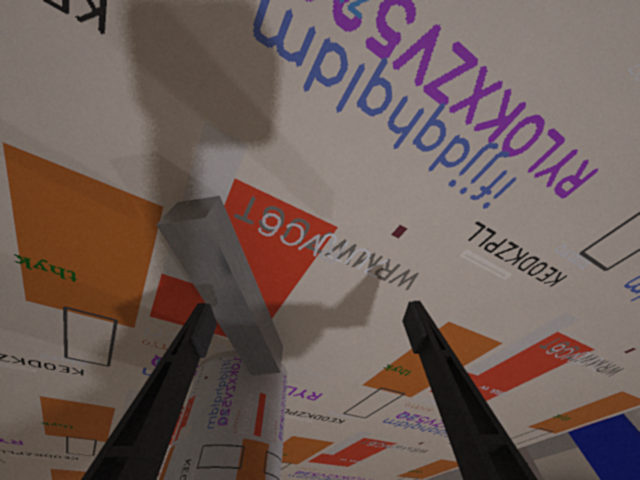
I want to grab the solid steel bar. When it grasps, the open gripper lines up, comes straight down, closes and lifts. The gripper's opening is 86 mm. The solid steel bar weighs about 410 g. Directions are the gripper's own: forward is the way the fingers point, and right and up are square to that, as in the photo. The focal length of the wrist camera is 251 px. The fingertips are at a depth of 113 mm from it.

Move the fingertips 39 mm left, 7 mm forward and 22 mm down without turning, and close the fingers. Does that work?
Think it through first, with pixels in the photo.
Open fingertips: [150, 330] and [318, 328]
Their height above the table: 29 mm
Way in: clear.
Between the pads: nothing. They close 9 mm short of it.
Answer: No.

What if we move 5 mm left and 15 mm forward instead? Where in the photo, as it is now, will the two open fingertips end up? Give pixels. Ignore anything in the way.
[213, 287] and [386, 285]

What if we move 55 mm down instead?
[236, 374] and [384, 371]

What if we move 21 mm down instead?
[223, 340] and [395, 337]

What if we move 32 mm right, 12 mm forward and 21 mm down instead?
[290, 318] and [447, 316]

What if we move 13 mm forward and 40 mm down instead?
[236, 339] and [383, 337]
